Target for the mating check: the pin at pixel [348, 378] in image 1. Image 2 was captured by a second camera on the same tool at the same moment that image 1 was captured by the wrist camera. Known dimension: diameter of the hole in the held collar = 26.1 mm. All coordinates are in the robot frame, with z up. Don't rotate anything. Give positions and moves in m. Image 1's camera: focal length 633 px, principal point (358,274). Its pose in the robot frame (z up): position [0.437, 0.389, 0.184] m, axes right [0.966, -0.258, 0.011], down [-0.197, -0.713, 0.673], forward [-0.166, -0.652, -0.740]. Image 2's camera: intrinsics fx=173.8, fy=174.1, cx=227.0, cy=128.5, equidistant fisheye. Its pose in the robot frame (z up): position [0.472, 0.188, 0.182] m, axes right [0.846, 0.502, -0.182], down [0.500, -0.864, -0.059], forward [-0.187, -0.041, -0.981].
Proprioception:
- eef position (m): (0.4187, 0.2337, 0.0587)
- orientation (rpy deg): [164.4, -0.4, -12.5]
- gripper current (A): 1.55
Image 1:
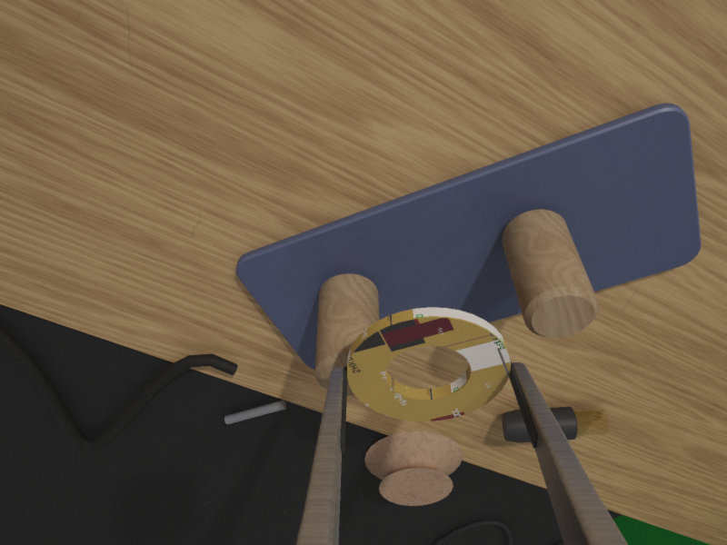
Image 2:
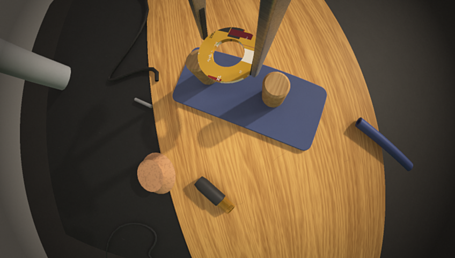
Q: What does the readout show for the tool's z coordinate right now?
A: 0.0587 m
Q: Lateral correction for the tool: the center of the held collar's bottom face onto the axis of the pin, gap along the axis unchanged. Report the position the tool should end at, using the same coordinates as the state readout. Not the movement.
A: (0.3898, 0.2211, 0.0587)
